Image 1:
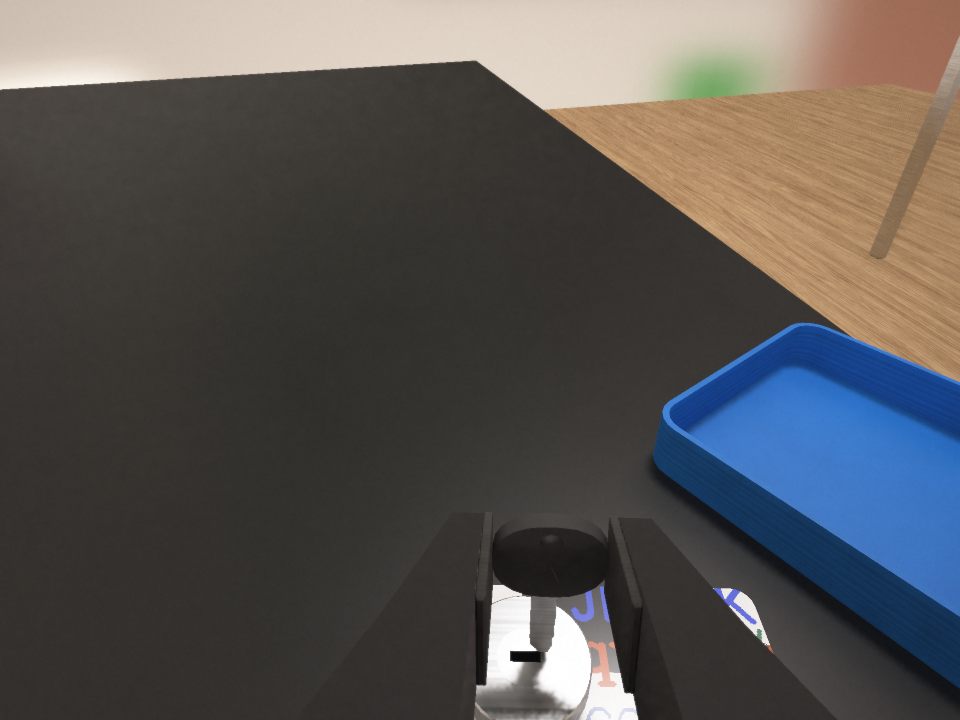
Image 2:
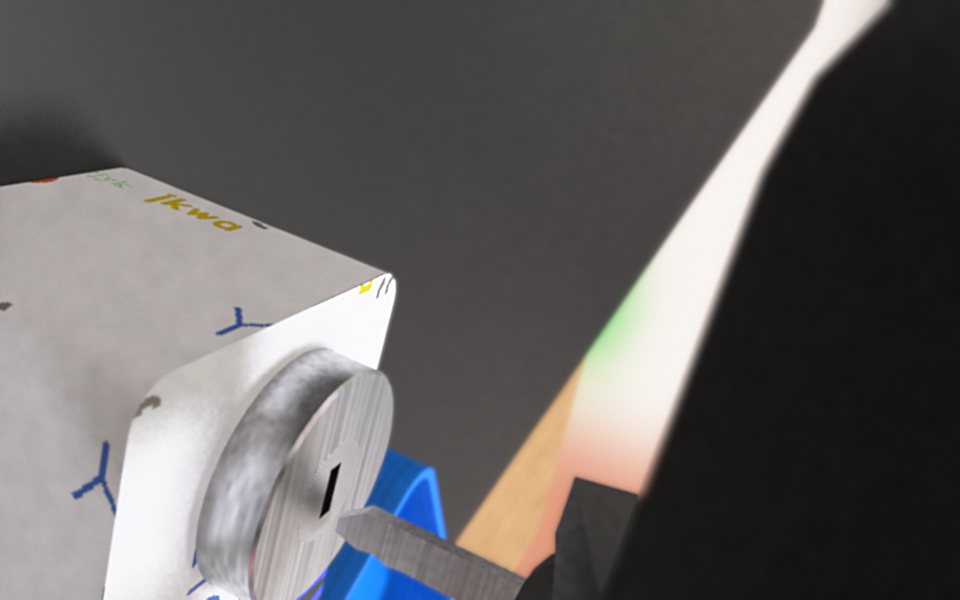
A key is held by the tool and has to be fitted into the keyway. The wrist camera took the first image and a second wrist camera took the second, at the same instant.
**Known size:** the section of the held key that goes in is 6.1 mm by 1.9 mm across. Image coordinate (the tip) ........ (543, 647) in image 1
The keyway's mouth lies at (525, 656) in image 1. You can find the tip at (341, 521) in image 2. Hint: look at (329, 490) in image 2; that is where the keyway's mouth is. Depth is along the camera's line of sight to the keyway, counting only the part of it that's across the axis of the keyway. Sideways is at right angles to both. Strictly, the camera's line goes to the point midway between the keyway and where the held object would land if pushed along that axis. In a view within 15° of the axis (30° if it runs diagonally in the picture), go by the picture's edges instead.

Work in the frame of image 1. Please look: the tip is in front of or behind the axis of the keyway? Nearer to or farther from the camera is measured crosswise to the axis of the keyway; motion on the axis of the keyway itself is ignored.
Behind

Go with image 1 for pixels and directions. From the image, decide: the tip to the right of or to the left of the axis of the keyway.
Right
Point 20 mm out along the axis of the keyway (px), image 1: (527, 604)
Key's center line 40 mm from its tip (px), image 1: (551, 527)
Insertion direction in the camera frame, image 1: [0.03, 0.81, 0.59]
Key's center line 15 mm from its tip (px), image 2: (461, 579)
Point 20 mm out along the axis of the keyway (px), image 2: (494, 570)
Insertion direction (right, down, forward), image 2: [-0.89, -0.36, 0.28]
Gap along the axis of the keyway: 2 mm
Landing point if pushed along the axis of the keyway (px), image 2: (328, 514)
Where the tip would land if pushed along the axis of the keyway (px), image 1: (542, 651)

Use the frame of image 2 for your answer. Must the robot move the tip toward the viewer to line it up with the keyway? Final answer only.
Yes
